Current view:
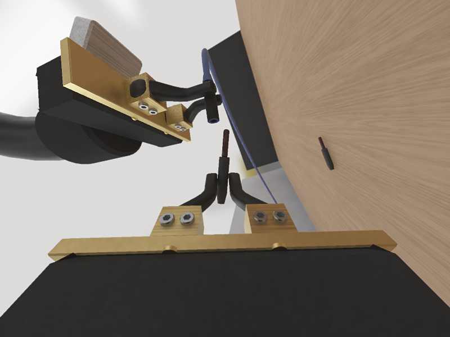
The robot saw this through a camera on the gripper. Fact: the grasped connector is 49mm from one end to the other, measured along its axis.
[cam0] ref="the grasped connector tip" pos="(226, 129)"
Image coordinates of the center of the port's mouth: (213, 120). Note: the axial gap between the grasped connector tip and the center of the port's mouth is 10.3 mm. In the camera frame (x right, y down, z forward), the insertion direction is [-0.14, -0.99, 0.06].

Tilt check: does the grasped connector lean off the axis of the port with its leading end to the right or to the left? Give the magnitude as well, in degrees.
13 deg right
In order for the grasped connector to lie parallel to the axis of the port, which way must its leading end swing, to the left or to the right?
Left
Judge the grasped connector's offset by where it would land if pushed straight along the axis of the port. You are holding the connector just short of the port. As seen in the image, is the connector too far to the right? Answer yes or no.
Yes
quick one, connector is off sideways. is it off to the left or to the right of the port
to the right
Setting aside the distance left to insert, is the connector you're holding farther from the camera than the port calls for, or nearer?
Nearer
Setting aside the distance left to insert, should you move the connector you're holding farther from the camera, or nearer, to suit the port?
Farther
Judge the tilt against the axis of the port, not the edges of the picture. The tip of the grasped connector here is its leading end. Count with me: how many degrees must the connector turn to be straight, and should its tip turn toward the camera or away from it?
5 degrees, away from the camera.
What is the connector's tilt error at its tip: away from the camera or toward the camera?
The tip is off by 5° toward the camera.
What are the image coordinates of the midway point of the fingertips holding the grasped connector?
(222, 175)
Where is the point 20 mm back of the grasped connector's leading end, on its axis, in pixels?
(224, 160)
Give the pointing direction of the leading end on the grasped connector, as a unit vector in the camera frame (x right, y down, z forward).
[0.08, -1.00, -0.04]
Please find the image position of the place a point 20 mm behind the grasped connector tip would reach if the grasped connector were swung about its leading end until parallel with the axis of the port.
(231, 159)
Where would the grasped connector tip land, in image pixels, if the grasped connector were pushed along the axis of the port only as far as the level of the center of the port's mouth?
(224, 114)
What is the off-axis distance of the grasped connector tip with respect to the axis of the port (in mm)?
10.7
